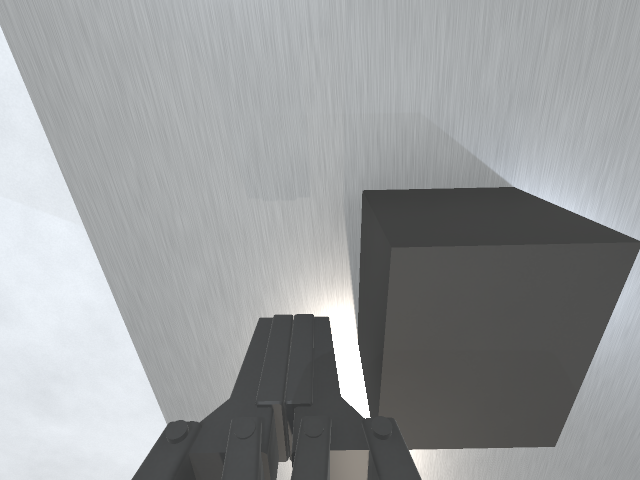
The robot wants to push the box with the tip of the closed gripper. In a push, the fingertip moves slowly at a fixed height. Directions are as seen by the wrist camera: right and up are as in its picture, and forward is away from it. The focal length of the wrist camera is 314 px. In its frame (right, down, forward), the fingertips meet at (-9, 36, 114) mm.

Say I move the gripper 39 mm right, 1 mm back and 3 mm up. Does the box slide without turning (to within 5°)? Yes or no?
Yes

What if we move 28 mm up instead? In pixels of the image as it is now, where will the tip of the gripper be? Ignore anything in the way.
(295, 263)

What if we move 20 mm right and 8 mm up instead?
(350, 318)
